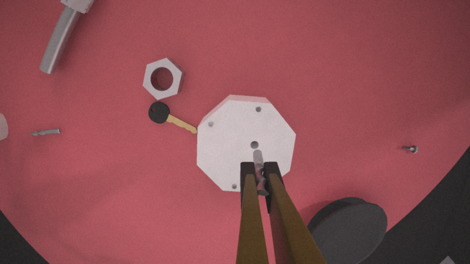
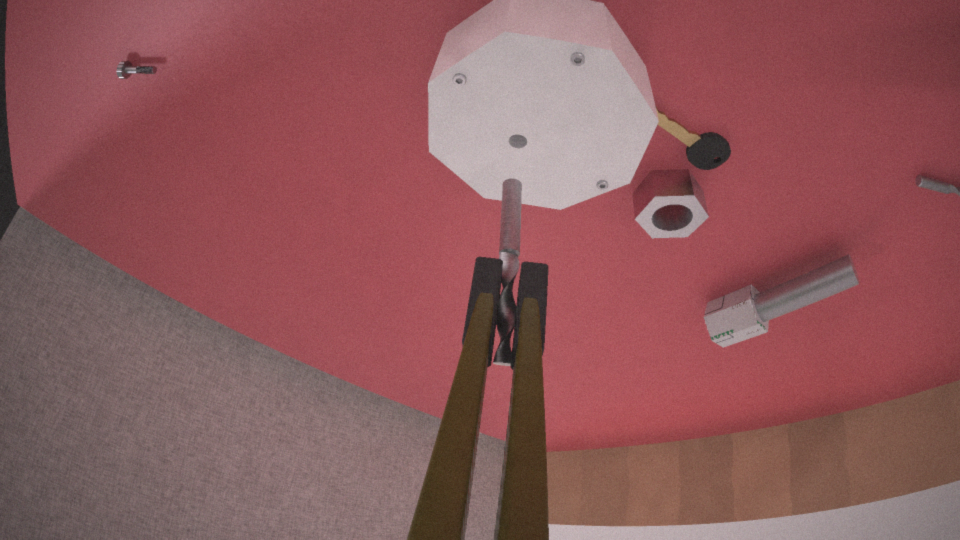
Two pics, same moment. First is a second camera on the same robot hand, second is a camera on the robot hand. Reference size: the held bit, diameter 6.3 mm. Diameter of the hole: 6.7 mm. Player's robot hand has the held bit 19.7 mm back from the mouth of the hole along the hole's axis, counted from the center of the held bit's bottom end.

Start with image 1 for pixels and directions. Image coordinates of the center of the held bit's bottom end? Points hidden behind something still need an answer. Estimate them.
(257,153)
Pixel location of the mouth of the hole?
(254,145)
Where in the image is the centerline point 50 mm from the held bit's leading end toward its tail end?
(261,183)
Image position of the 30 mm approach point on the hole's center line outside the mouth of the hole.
(258,160)
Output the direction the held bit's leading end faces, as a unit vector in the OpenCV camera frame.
[0.06, -0.21, 0.98]
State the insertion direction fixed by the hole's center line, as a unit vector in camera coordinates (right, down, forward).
[0.00, -0.29, 0.96]
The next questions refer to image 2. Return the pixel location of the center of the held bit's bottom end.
(512,183)
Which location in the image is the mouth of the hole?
(517,141)
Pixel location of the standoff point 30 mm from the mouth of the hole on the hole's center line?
(510,205)
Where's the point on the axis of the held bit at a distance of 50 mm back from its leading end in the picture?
(505,327)
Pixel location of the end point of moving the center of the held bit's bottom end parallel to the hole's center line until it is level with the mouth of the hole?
(516,142)
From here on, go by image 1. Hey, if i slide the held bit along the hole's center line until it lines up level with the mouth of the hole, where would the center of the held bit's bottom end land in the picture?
(255,144)
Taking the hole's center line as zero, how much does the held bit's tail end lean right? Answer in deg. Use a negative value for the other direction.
-2
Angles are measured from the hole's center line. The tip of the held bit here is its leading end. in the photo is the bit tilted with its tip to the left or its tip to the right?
right
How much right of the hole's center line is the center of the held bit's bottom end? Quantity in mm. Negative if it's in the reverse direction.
0.6
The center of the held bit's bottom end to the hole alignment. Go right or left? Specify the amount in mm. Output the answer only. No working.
Left, 0.6 mm
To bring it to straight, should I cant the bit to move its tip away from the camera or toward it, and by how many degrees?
Tip toward the camera, 5°
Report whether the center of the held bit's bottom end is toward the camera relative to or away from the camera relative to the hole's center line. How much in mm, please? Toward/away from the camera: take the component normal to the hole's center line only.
Toward, 0.6 mm
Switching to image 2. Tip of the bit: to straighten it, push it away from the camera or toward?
Away
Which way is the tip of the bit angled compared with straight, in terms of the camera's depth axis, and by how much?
Toward the camera, 5°
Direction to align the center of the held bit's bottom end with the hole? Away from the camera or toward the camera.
Toward
